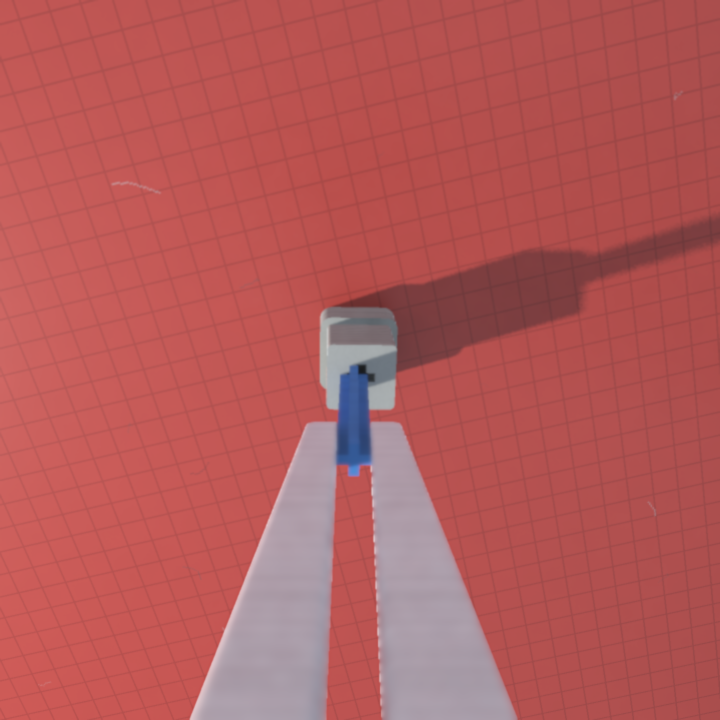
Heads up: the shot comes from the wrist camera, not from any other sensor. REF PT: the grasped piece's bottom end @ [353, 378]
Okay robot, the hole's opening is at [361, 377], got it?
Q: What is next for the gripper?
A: Swing the grasped piece's rear end 2° right, pivoting on its tip. Shift the grasped piece 2.0 mm right. Then guide it straight in.
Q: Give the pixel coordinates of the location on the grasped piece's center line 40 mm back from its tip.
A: [353, 443]
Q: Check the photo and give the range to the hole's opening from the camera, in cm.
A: 19.1 cm
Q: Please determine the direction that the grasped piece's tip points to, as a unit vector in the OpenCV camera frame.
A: [0.00, -0.32, 0.95]
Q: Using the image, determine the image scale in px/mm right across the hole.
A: 3.7
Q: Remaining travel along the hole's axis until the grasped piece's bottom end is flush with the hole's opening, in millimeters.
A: 0.3 mm
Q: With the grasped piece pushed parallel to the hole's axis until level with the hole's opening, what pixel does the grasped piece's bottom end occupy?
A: [353, 378]
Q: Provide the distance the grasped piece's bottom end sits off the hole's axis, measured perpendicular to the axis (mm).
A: 2.0 mm
